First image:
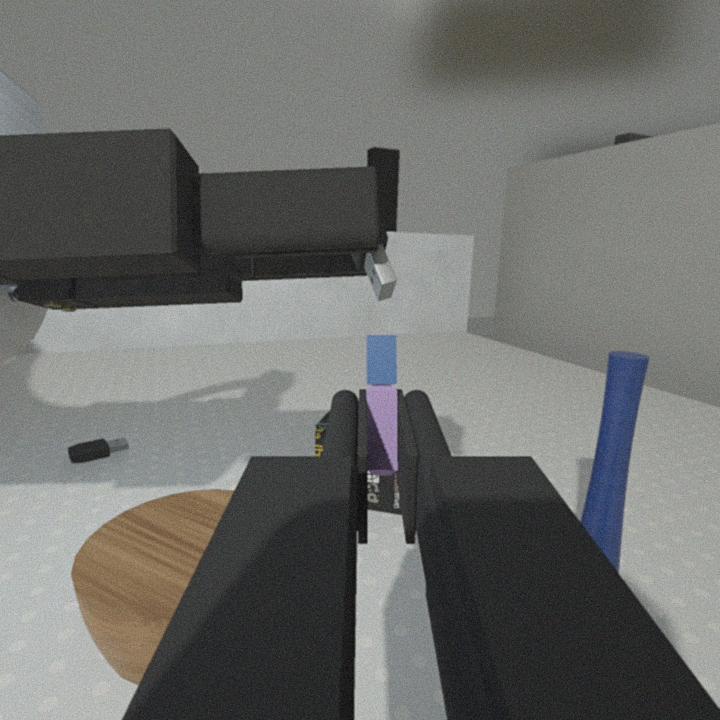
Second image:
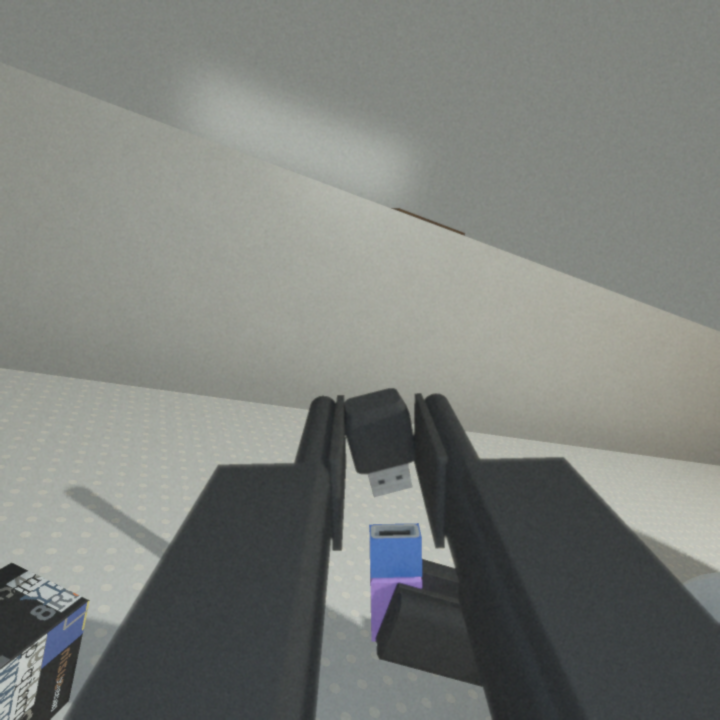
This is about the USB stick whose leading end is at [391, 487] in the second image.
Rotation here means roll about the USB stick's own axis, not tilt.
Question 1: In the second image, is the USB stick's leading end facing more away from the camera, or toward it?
Away
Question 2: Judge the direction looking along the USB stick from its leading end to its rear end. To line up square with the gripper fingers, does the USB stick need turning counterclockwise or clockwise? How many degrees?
Counterclockwise, 8°
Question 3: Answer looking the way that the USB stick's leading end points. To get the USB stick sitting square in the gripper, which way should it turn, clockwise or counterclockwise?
Clockwise
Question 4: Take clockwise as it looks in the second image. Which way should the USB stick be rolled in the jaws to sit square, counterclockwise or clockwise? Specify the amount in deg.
Clockwise, 8°
